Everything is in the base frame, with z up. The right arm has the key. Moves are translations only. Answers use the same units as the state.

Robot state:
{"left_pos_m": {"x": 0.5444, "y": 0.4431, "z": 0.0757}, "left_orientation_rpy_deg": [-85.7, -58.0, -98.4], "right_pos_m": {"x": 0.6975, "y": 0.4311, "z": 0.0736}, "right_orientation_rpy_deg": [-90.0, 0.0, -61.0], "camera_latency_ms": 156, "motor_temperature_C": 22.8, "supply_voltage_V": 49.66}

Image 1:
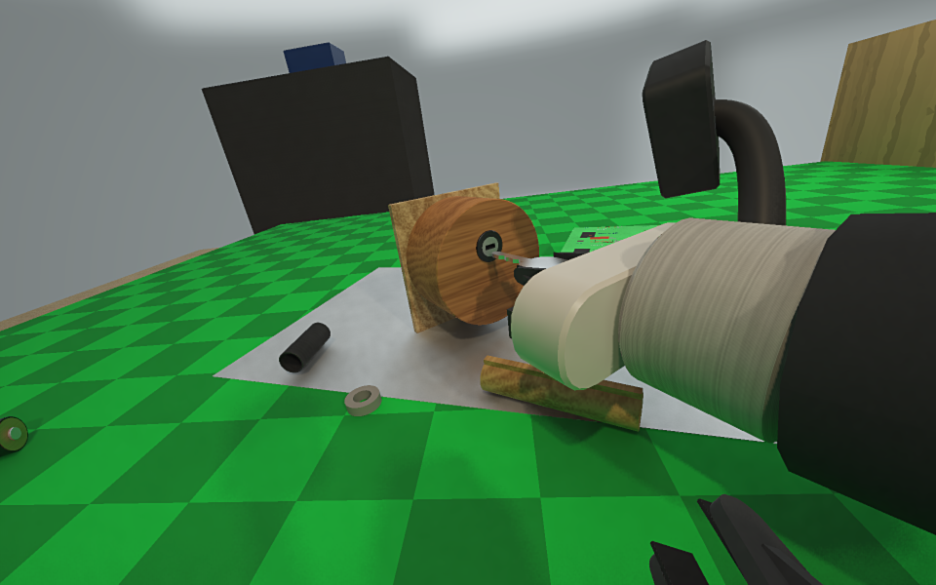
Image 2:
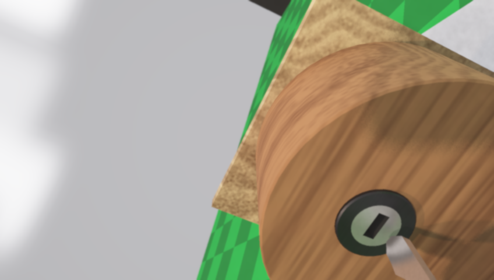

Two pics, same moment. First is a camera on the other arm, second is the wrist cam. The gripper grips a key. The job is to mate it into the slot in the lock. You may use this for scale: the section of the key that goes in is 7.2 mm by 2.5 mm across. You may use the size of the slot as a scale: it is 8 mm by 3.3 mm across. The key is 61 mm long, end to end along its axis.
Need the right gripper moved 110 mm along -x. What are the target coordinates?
{"x": 0.5875, "y": 0.4311, "z": 0.0736}
